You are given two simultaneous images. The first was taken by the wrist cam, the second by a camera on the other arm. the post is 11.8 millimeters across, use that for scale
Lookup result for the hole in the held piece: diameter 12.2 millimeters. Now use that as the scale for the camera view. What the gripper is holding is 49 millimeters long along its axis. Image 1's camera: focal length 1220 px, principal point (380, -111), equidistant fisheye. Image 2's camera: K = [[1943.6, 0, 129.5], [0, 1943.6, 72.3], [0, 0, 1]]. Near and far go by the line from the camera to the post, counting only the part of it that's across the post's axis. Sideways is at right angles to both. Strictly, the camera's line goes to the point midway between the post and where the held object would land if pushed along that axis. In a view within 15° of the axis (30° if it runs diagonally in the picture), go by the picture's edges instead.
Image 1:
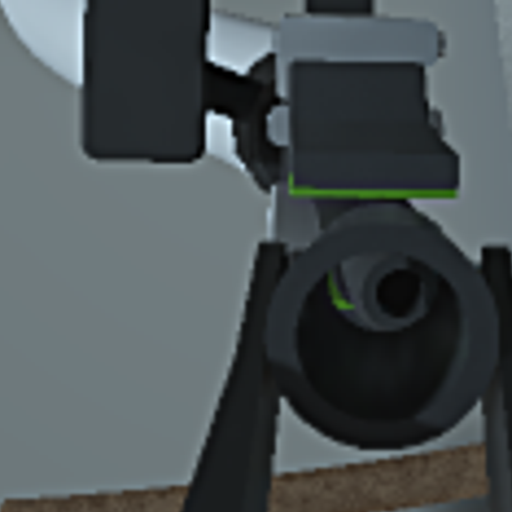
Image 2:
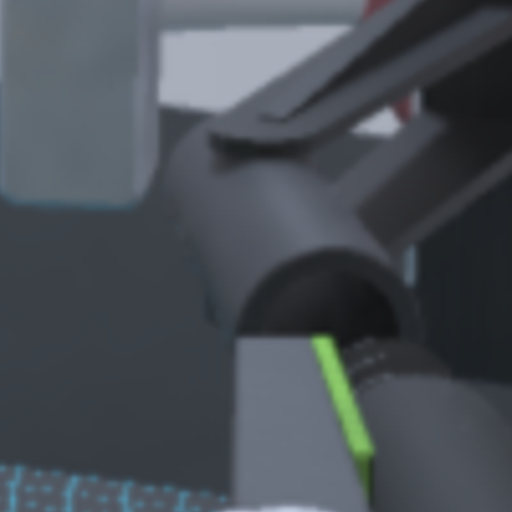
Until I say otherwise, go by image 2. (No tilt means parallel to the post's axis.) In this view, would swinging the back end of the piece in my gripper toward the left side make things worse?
Yes
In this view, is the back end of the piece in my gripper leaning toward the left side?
Yes
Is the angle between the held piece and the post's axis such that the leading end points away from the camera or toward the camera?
away
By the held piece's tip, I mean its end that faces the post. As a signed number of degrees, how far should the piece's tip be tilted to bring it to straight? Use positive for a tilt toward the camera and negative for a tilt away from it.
+7°
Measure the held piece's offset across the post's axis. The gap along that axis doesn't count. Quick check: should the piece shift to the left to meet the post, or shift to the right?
It should shift to the right.
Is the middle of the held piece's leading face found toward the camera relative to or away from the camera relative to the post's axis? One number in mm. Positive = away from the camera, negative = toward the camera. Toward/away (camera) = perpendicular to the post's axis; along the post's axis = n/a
-3.9
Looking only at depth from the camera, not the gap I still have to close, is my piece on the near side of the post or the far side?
It's on the near side.
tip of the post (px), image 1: (401, 293)
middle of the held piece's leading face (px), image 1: (383, 276)
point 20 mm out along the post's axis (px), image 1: (421, 335)
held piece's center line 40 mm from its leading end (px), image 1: (382, 322)
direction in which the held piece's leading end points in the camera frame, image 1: [0.00, 0.22, 0.97]
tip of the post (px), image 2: (381, 393)
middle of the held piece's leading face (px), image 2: (329, 338)
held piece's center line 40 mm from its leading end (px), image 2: (251, 206)
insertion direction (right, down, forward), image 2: [0.00, 0.13, -0.99]
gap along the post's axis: 7.3 mm
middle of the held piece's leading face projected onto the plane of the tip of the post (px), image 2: (338, 361)
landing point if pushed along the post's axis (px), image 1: (378, 264)
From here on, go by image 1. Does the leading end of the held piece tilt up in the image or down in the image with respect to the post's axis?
down
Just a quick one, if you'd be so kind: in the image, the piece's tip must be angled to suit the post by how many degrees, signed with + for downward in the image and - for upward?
-6°
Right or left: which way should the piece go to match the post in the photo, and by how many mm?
Right, 2.6 mm
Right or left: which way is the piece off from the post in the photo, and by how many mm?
Left, 2.6 mm
